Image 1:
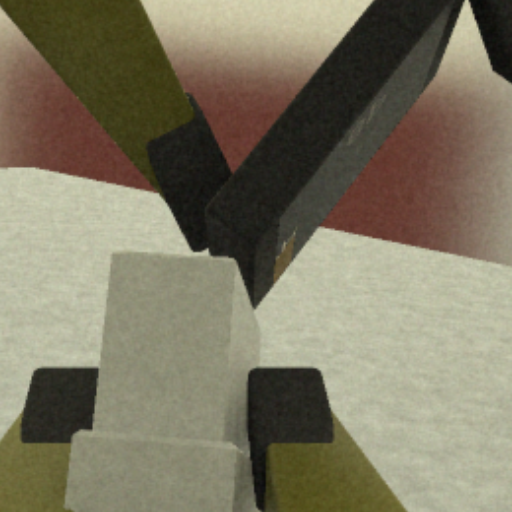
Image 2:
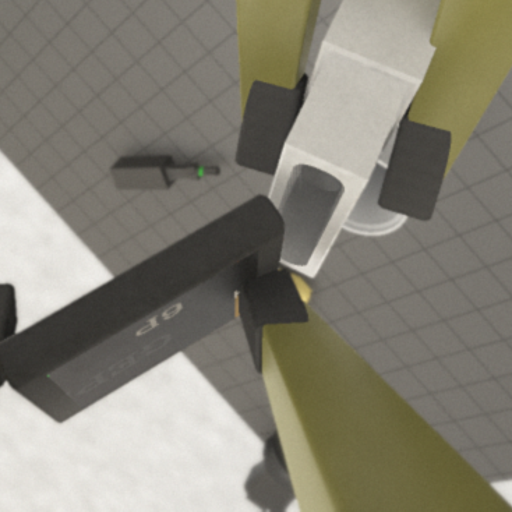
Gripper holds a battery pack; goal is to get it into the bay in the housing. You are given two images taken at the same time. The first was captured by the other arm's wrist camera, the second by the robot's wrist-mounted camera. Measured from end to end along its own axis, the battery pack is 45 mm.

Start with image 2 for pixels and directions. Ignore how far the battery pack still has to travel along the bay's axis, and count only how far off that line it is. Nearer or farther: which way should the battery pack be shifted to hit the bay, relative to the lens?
Nearer
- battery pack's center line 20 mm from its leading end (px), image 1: (324, 147)
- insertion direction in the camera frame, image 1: [-0.09, 0.95, -0.31]
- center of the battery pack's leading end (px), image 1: (228, 269)
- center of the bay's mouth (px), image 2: (300, 221)
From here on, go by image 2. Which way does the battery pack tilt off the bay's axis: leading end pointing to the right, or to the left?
right
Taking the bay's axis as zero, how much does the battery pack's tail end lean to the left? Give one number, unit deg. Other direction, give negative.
33
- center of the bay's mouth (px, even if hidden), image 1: (198, 295)
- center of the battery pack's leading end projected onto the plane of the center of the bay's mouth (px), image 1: (225, 305)
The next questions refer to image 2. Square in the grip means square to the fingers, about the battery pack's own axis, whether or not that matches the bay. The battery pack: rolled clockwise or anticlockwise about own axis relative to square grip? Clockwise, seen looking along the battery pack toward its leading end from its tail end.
anticlockwise
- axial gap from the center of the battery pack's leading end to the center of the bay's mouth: 4.4 mm
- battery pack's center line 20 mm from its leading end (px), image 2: (166, 309)
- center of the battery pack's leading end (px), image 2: (269, 248)
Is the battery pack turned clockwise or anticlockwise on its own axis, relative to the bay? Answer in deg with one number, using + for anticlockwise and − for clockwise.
3
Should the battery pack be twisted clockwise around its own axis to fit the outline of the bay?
yes
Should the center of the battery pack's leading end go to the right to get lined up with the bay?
yes
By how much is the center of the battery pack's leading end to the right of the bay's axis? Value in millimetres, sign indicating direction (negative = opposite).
-2.7
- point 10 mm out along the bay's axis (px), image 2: (276, 274)
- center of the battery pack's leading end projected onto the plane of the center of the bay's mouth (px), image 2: (280, 225)
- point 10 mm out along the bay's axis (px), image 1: (205, 212)
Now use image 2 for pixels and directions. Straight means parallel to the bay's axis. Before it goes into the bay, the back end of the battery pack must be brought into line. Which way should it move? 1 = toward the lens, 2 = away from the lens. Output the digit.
1
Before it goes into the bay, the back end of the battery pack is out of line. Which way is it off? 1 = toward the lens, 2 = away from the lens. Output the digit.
2
